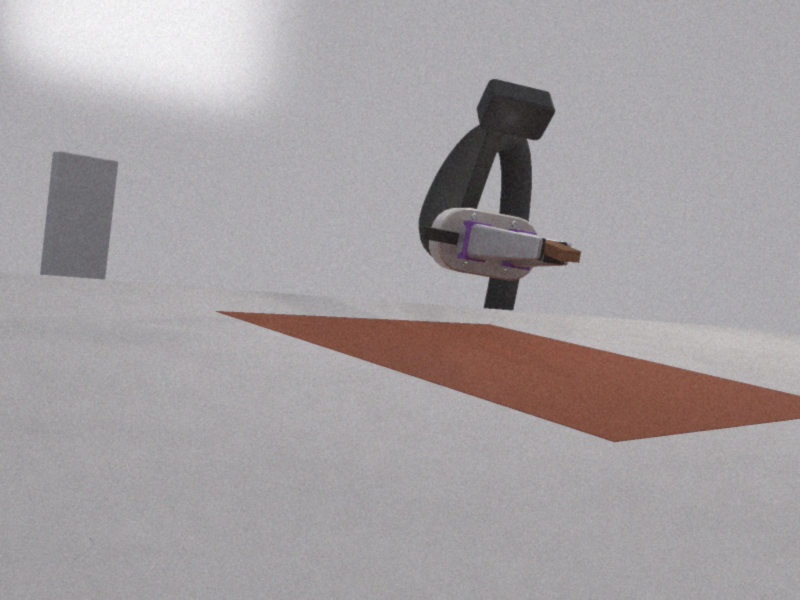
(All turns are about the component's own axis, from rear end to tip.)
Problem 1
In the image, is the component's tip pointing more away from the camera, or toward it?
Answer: Toward

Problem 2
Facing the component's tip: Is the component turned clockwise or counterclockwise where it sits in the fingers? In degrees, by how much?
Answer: 5 degrees counterclockwise

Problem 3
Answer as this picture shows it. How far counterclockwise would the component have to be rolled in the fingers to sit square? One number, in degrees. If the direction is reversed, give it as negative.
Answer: -5
